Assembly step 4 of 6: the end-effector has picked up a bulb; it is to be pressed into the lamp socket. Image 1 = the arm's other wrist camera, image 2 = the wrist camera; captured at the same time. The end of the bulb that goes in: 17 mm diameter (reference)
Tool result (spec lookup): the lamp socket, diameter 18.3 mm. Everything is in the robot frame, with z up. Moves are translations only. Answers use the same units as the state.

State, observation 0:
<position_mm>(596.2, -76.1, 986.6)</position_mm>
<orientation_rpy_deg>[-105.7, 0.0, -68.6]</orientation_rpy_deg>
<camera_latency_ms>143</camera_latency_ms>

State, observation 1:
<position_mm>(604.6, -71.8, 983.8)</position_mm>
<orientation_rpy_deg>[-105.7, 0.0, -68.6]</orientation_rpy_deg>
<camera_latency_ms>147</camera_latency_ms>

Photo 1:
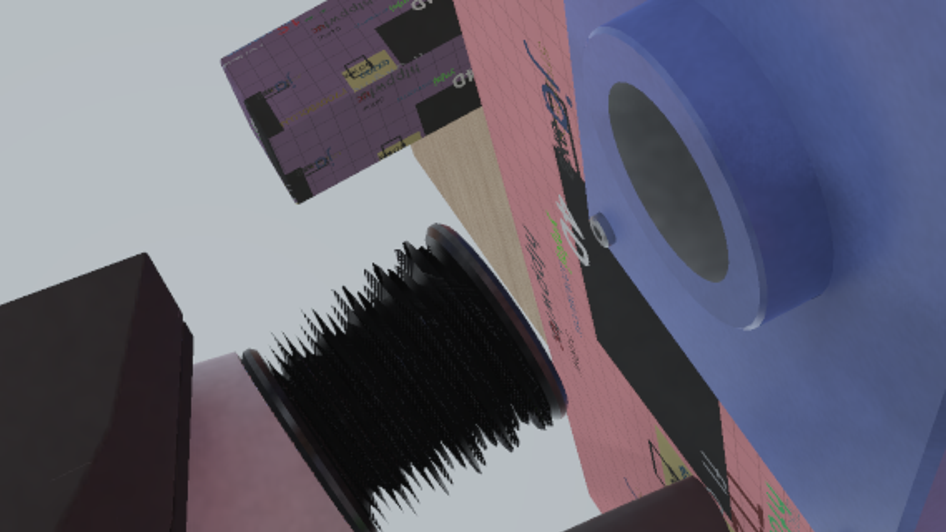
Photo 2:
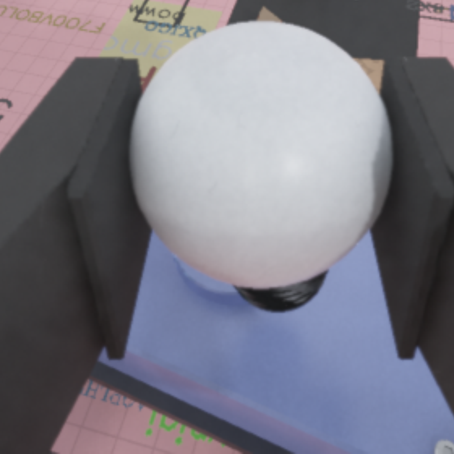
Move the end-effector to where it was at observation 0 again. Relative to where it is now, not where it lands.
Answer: (-8.4, -4.3, 2.8)
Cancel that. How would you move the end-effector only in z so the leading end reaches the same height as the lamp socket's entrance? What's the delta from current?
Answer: (0.0, 0.0, -19.1)
